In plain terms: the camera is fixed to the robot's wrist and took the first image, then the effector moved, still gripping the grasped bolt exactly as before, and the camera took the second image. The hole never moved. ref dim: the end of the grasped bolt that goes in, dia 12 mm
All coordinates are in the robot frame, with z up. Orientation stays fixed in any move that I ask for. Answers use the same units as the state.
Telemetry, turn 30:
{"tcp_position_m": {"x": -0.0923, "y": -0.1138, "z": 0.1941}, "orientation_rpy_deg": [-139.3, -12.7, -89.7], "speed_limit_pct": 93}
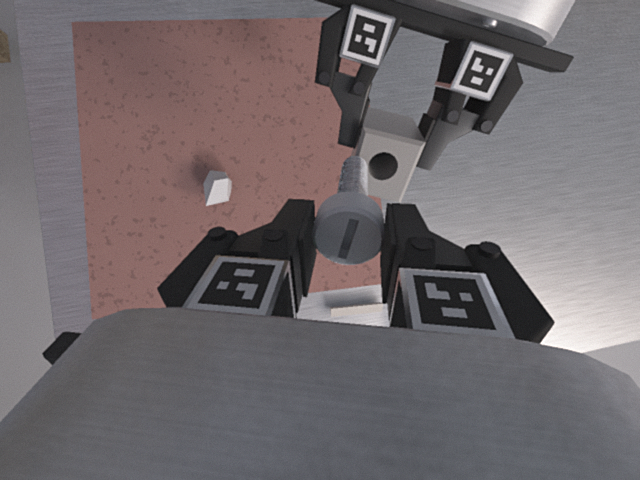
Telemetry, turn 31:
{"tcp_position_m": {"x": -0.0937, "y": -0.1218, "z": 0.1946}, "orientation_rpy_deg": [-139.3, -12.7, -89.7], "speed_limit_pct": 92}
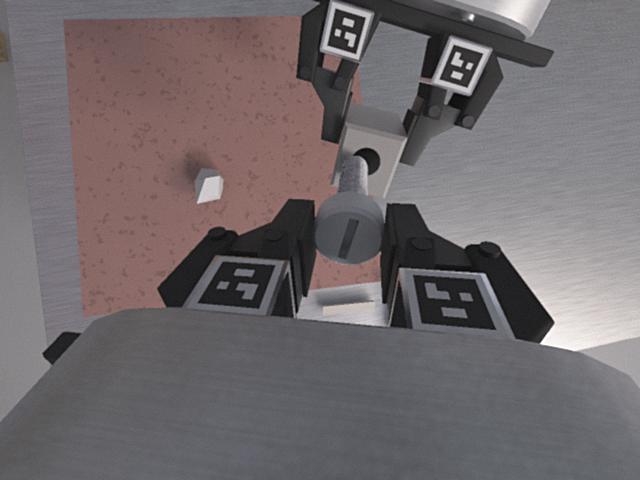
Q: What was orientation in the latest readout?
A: [-139.3, -12.7, -89.7]
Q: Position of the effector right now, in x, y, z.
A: {"x": -0.0937, "y": -0.1218, "z": 0.1946}
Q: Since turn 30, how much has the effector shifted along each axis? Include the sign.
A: {"x": -0.0014, "y": -0.0080, "z": 0.0005}
